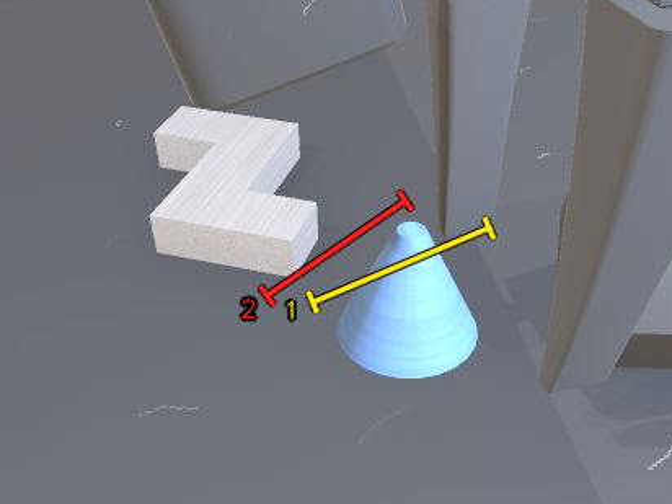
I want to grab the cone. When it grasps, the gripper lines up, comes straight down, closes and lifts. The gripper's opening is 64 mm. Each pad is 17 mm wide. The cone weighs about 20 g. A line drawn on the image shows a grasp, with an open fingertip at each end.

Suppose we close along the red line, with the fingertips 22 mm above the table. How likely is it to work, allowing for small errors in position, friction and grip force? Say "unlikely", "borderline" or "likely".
unlikely
